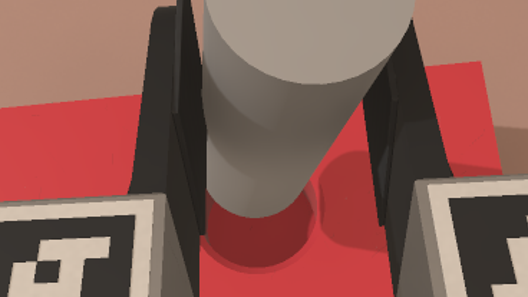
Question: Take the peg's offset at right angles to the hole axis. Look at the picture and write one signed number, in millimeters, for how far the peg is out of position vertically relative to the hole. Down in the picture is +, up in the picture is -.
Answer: -3.7 mm
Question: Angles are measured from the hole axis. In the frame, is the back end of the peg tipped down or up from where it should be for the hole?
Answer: down
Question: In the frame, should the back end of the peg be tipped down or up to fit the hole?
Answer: up
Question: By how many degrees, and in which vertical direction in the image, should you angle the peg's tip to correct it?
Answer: 3° down
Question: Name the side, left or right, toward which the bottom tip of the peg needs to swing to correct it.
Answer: right
